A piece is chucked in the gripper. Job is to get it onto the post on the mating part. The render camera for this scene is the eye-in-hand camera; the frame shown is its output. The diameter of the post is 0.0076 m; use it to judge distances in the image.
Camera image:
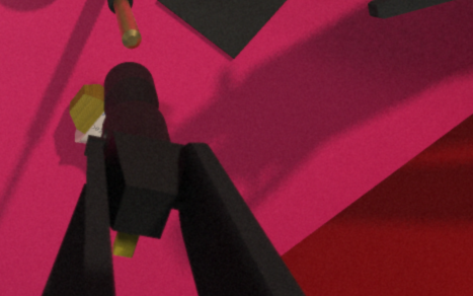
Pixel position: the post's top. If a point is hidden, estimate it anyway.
(132, 40)
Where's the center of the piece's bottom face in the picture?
(128, 85)
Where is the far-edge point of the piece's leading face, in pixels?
(134, 107)
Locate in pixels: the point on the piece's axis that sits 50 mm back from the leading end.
(138, 165)
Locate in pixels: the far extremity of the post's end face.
(133, 45)
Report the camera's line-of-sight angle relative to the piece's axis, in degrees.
22.2 degrees
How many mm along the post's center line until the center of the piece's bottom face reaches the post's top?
30.2 mm
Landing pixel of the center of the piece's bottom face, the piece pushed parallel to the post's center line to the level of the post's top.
(122, 55)
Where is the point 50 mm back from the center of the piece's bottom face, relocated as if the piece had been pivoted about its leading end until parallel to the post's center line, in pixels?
(146, 165)
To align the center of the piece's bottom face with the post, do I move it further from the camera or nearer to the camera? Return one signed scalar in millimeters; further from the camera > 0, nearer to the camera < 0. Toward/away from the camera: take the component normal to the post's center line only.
-4.7
